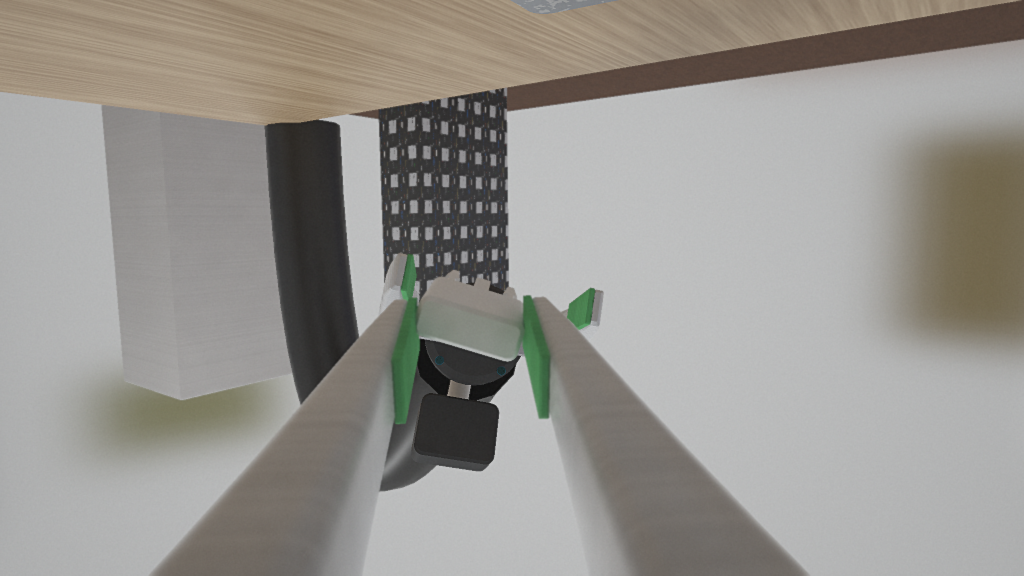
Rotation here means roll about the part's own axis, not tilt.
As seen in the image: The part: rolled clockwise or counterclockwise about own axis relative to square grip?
clockwise

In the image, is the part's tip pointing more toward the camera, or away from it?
away

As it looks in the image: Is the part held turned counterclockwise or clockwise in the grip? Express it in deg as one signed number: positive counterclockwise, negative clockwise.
-17
